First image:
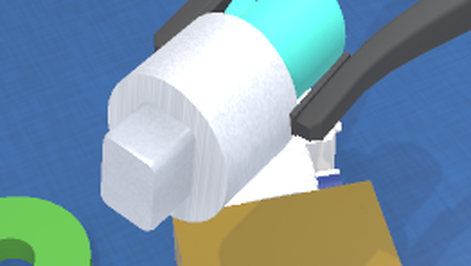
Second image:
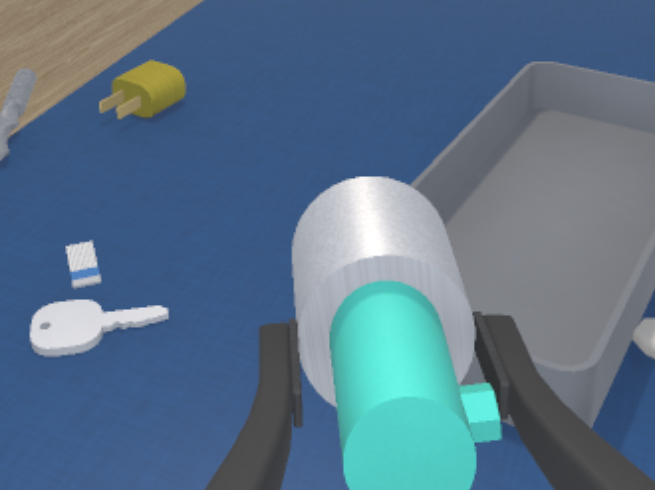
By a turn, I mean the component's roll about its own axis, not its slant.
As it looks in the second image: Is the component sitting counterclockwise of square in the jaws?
yes
